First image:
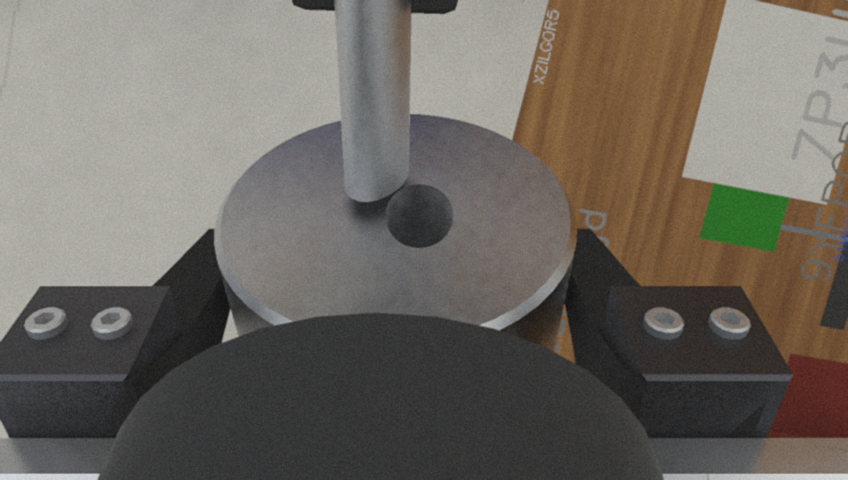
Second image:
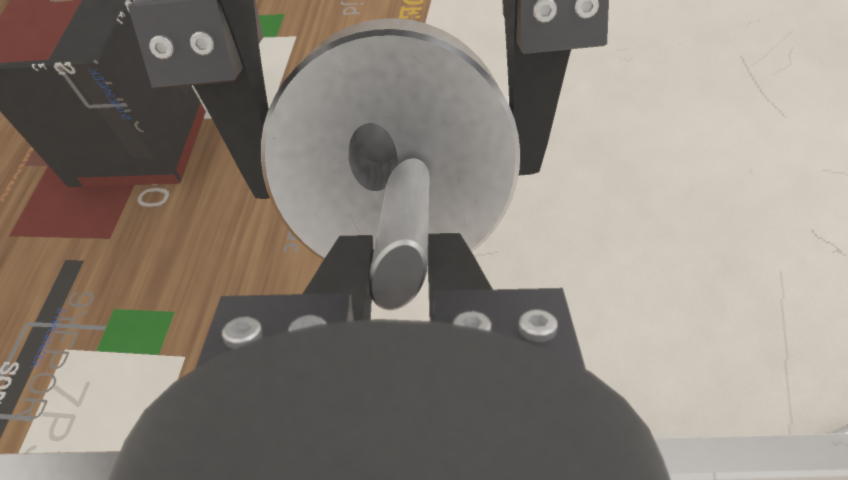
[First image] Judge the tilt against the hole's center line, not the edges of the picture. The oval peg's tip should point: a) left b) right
b
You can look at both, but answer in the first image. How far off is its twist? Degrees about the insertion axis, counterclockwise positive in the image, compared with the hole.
-27
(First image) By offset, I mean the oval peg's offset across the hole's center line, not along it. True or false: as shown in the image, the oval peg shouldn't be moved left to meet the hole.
True
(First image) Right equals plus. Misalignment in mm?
-6.5 mm
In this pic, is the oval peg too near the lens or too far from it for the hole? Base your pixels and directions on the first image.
Too far
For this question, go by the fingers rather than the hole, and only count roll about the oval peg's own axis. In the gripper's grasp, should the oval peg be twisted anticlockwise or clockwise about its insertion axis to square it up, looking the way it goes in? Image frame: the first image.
Anticlockwise
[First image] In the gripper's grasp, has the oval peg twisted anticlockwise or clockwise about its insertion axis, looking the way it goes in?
Clockwise
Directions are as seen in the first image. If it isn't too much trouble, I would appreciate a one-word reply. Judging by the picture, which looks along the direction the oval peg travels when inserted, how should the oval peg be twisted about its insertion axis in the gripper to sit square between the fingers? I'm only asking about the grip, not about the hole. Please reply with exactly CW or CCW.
CCW
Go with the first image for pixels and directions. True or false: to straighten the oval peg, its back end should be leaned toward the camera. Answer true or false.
true
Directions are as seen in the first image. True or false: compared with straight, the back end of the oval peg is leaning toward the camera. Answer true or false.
false
